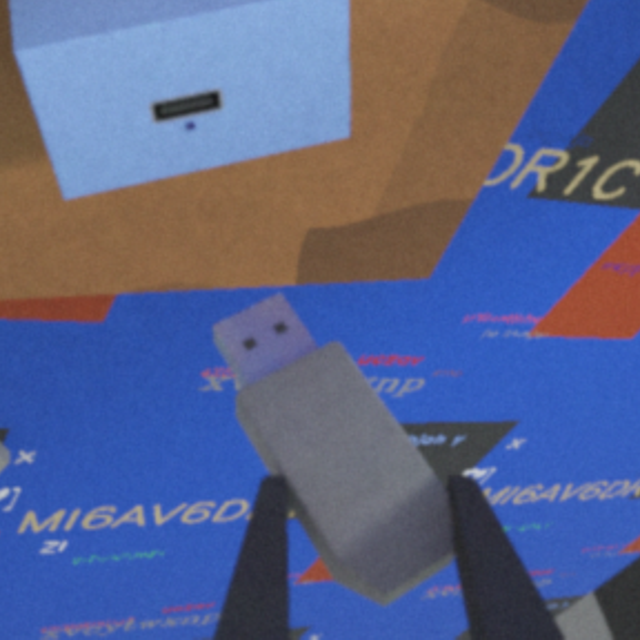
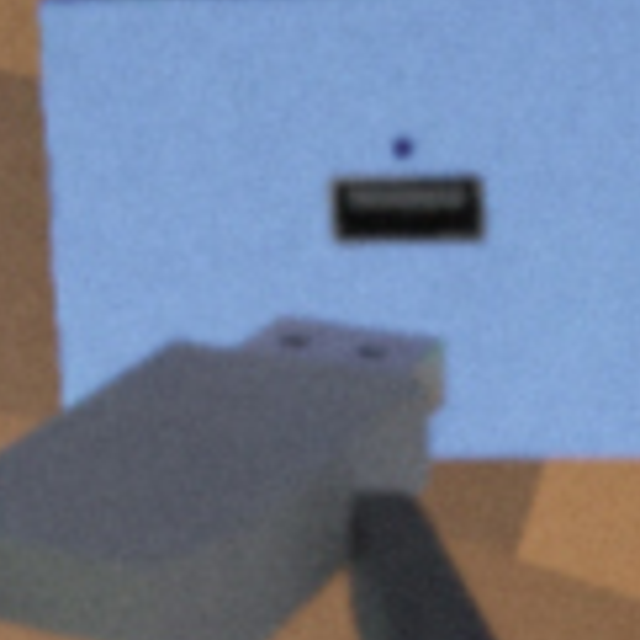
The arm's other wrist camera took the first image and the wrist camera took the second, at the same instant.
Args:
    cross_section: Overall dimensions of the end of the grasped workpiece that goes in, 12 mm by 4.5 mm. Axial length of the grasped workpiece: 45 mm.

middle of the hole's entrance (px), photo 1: [187, 106]
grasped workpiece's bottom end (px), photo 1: [246, 316]
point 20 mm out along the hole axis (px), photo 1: [207, 188]
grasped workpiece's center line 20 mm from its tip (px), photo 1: [315, 420]
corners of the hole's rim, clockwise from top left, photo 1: [151, 103], [218, 89], [221, 108], [155, 122]
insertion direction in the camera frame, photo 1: [-0.24, -0.70, 0.67]
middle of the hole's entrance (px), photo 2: [406, 209]
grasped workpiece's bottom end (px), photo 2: [362, 358]
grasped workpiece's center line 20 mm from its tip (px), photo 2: [249, 447]
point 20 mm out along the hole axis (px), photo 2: [397, 266]
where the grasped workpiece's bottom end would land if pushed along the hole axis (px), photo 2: [392, 207]
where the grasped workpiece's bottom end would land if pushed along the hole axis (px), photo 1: [193, 105]
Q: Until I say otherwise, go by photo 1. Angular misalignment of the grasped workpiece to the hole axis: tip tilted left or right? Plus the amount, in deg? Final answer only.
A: 17 deg left
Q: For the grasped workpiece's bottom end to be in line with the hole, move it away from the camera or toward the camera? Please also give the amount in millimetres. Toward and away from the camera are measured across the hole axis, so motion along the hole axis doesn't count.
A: 0 mm
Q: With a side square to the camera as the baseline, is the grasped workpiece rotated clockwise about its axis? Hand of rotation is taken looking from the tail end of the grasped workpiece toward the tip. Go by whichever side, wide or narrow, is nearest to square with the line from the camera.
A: yes
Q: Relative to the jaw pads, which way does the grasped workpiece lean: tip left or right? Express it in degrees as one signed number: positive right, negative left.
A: -30
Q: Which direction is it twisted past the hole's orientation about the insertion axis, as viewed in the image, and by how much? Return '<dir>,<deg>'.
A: clockwise,4
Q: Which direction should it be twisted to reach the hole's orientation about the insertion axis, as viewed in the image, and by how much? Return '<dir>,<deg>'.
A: counterclockwise,4
